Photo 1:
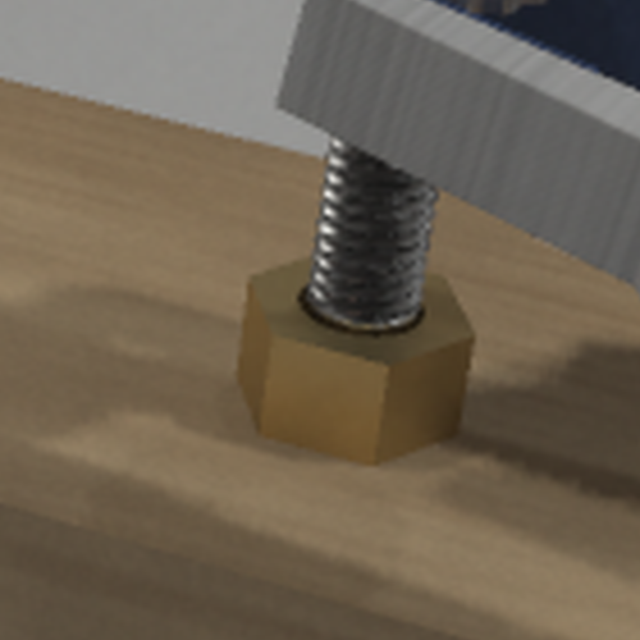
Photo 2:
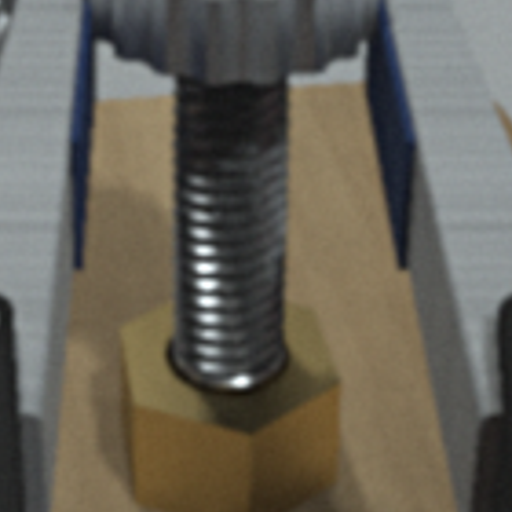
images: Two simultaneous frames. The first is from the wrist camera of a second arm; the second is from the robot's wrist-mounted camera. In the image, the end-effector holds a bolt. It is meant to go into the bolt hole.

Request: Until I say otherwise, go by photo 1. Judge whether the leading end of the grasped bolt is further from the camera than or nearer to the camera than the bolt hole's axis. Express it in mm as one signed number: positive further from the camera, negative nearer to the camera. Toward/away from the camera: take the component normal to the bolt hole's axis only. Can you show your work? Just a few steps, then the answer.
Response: Photo 1: tip at (362, 303), bolt hole at (361, 305)
Photo 2: tip at (228, 353), bolt hole at (227, 353)
Let g be the gap along the axis, d the offset away from photo 1's camera, and s the offset to the right in photo 1
s ≈ 0.1 mm
In photo 1 it looks 0.2 mm out along the axis: 0.88 g + 0.48 d = 0.2
In photo 2 it looks 0.1 mm across the axis (right is positive): 0.92 d + 0.4 s = 0.1
Solving: g = 0.2 mm, d = 0.1 mm
So: 0.1
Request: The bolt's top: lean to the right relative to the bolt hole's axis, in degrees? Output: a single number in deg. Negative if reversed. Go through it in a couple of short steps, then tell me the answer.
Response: Tip at (362, 303)
10 mm back along its center line: (378, 201)
If it were straight, that would be at (378, 201)
The difference has a component of 0.0 px to the left
At about 11.86 px/mm, that's 0.0 / 11.86 = 0.0 mm
Its top leans asin(0.0 / 10) = 0° that way
So: 0
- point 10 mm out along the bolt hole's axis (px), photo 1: (376, 202)
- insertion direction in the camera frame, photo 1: [-0.08, 0.86, 0.50]
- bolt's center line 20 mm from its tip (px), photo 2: (230, 148)
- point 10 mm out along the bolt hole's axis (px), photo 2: (228, 253)
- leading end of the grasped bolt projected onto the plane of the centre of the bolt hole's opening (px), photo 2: (228, 354)
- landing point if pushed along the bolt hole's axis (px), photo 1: (362, 305)
